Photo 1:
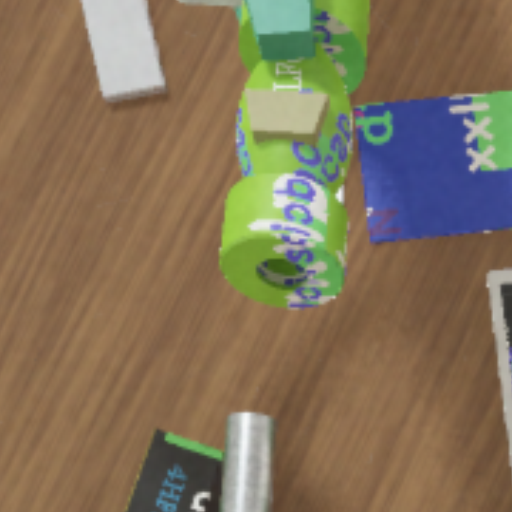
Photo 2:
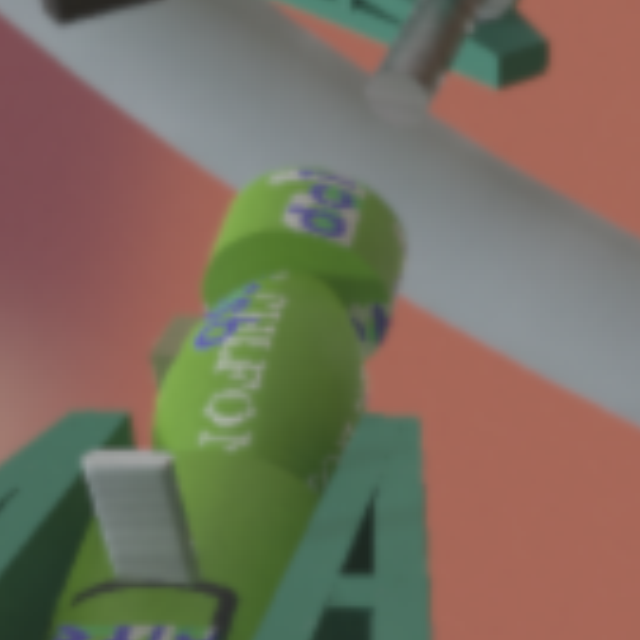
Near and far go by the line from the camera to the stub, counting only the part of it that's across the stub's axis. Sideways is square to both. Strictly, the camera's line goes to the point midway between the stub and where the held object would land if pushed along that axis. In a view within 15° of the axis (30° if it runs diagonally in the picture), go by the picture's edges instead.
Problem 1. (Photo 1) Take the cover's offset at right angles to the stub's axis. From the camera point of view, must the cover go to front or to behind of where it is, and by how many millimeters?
To behind, 1.9 mm
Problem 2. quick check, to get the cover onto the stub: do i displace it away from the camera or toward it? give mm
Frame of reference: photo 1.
away from the camera, 1.9 mm
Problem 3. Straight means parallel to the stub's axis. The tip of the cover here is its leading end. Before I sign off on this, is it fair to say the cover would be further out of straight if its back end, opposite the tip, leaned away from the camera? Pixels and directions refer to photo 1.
Yes
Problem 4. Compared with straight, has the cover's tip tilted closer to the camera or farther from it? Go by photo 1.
Closer to the camera.
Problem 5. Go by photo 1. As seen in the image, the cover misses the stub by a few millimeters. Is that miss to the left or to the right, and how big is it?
To the right, 2.2 mm
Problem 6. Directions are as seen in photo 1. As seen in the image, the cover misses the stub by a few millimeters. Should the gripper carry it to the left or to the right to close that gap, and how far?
To the left, 2.2 mm
